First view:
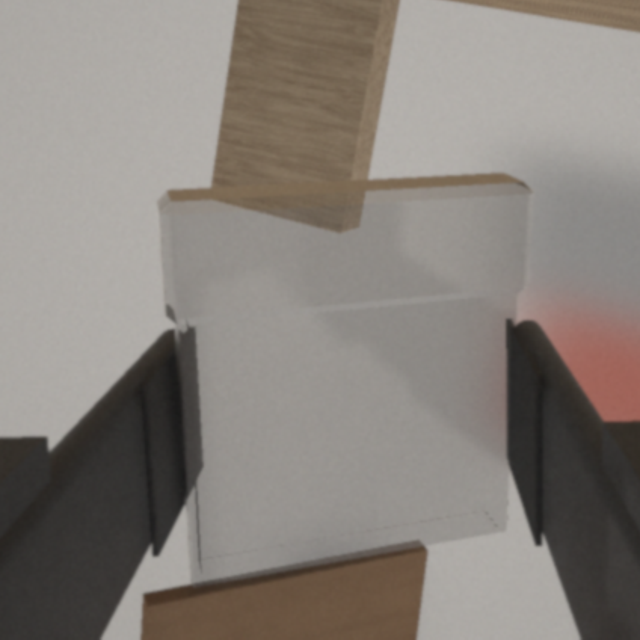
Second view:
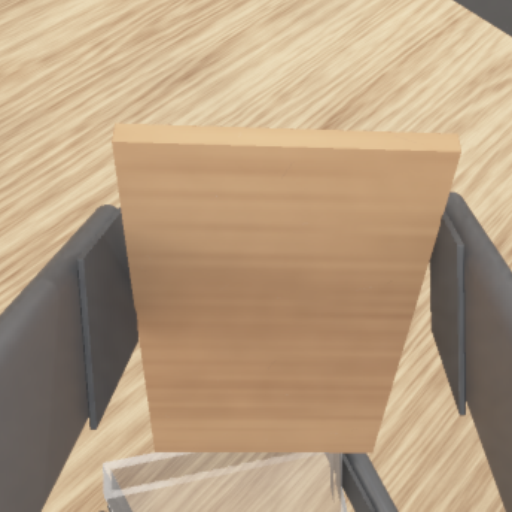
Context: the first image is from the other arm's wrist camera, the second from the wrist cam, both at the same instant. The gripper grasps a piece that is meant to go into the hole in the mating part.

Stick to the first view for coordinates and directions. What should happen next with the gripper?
Tilt the piece's back end 6° right, pivoting on its tip. Twist it 10° counterclockwise, as seen from its back end. Move the piece 0.0089 m right and 0.0025 m away from the camera. Then push it straight in.
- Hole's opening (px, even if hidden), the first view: (352, 543)
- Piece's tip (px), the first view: (295, 569)
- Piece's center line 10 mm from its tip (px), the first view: (289, 625)
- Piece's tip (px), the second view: (264, 445)
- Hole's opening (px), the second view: (222, 456)
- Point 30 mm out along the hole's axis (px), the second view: (206, 395)
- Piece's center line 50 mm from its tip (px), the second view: (274, 325)
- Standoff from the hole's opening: 0.0024 m
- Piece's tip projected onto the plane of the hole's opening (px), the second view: (265, 449)
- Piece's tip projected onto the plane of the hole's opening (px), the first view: (294, 555)
